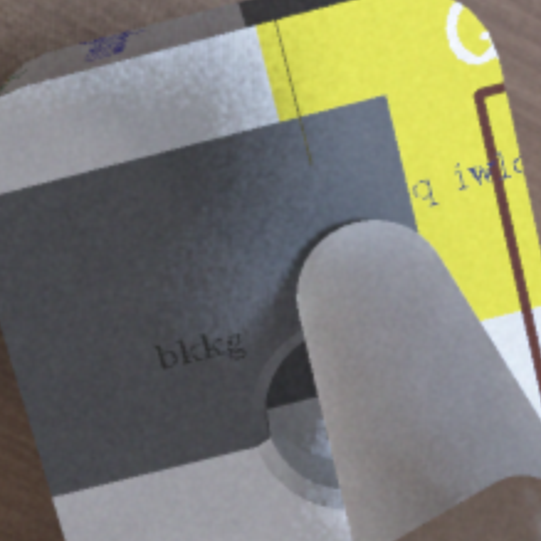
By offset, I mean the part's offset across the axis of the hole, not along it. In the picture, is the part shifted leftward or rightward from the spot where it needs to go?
It's shifted rightward.
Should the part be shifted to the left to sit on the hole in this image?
Yes
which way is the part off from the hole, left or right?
right
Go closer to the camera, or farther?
Farther.
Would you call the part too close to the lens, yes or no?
Yes
